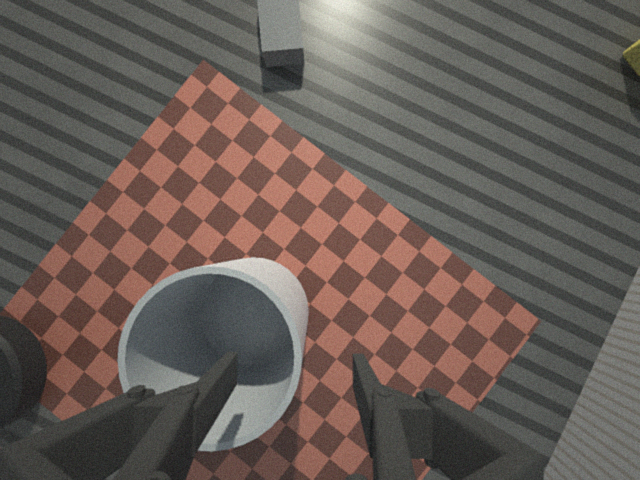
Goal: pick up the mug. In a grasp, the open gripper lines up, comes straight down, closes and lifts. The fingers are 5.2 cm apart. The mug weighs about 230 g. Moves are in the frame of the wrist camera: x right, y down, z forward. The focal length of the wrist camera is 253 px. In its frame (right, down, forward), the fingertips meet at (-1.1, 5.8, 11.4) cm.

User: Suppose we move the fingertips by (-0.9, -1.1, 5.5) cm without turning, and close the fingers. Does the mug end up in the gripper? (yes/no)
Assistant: yes

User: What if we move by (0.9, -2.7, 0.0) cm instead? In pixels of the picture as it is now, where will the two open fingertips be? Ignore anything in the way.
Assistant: (256, 308) and (371, 309)

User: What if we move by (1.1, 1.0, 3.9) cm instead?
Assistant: (276, 352) and (361, 352)

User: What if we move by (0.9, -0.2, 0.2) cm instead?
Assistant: (258, 363) and (371, 364)

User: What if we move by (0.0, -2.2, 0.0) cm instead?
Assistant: (237, 319) and (352, 321)
